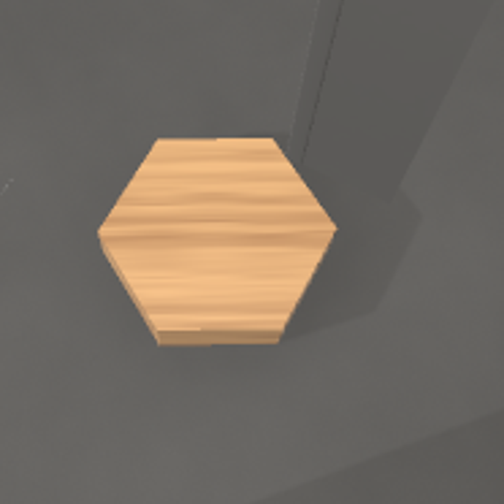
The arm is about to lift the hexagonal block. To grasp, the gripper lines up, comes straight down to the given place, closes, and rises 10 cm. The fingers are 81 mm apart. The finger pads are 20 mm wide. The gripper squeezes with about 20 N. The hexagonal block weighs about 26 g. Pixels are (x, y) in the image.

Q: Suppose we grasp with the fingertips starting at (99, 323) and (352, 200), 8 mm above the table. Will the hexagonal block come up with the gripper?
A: Yes
